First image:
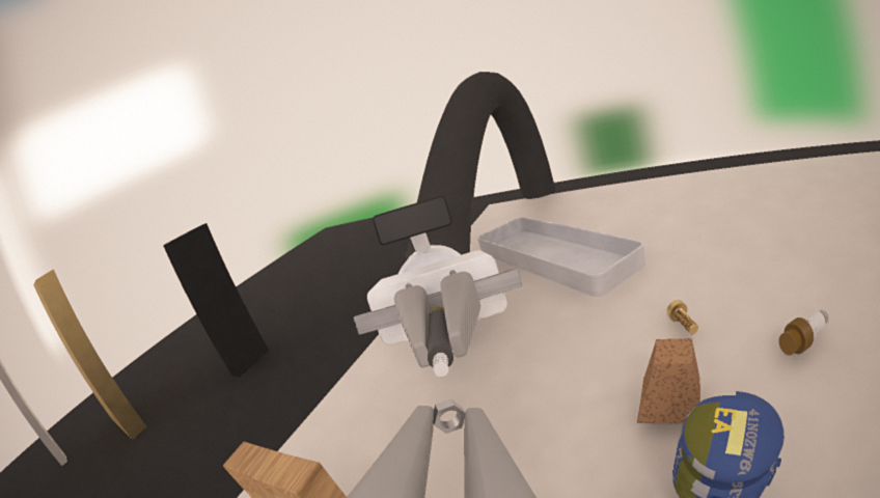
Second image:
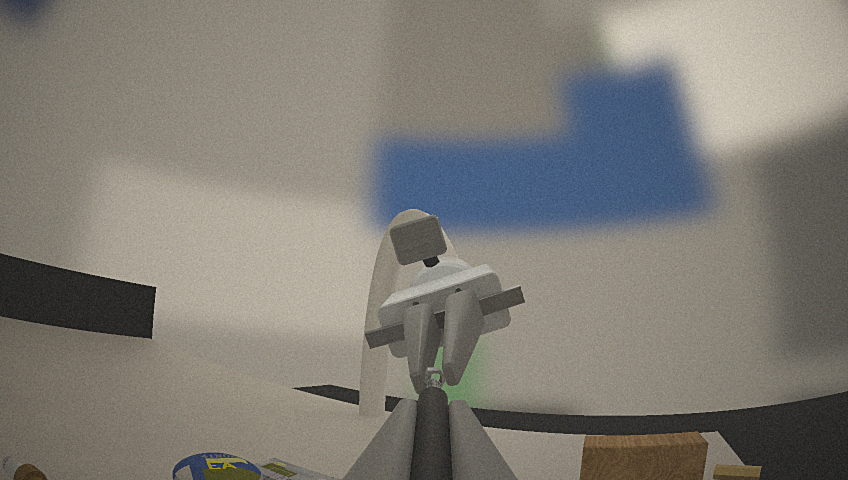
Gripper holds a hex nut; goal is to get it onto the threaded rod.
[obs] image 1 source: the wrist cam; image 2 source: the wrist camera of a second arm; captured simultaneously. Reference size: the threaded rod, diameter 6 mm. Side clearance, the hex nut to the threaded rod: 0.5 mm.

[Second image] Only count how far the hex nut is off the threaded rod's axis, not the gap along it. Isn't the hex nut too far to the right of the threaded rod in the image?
Yes
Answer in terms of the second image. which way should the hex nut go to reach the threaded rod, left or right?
left
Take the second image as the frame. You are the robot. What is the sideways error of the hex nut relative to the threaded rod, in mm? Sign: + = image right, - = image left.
+0.6 mm
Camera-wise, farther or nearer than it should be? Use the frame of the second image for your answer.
Farther
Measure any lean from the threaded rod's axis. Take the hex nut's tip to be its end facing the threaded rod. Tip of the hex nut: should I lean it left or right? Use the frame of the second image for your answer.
Left.
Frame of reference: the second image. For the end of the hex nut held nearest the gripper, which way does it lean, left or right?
left
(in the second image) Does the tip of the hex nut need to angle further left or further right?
Further left
